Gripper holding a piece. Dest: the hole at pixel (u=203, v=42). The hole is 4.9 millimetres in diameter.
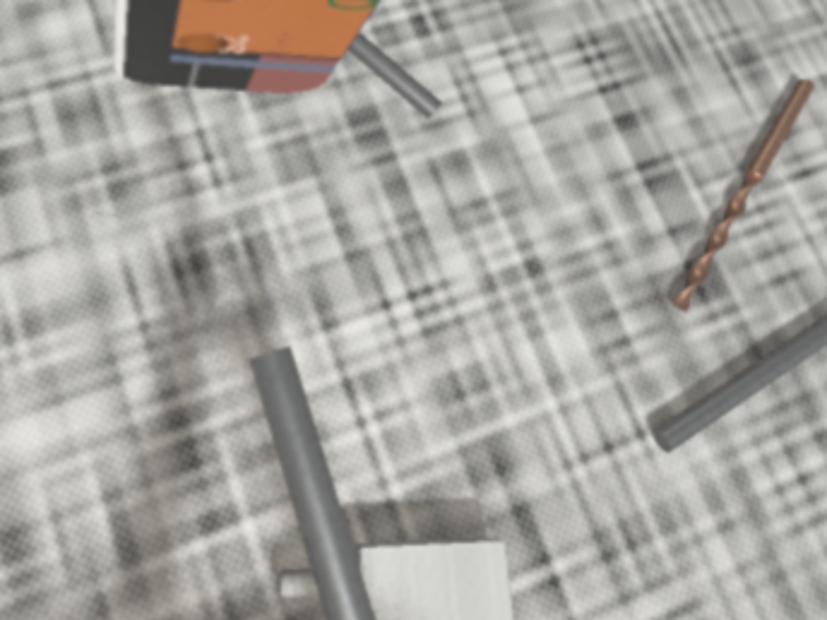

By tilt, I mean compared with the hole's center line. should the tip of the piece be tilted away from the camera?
yes
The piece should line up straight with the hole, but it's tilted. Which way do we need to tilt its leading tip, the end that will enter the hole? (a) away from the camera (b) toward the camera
a
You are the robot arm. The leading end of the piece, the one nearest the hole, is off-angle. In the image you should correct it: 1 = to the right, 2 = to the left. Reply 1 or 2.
1
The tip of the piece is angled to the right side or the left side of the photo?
It is angled to the left side.
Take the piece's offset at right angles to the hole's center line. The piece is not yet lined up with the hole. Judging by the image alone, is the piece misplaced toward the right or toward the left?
Toward the right
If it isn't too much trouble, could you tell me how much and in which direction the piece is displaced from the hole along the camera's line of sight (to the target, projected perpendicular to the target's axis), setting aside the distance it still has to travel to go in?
18 mm away from the camera
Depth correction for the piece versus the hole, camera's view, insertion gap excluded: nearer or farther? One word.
nearer
